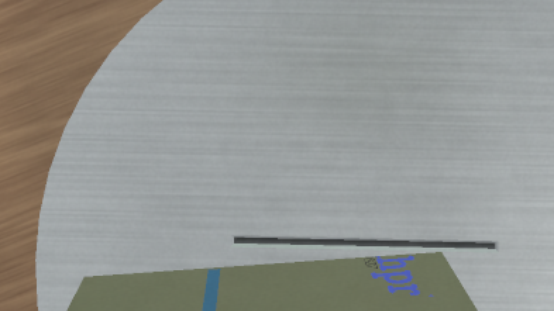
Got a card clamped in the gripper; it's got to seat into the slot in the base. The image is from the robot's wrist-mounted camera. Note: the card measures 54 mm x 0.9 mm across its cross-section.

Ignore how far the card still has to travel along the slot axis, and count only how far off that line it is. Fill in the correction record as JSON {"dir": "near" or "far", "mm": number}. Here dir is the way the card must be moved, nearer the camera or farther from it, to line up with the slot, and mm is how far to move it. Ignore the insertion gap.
{"dir": "far", "mm": 8.8}
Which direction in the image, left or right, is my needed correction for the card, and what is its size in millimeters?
Right, 14.8 mm
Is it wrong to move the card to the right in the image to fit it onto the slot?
No
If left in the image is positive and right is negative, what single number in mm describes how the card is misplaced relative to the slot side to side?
+14.8 mm
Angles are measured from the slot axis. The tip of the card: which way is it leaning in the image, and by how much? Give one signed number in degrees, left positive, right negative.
11°
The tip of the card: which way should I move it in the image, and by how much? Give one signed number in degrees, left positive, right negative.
-11°
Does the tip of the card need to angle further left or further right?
Further right
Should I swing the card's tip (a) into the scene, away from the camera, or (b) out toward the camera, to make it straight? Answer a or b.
b
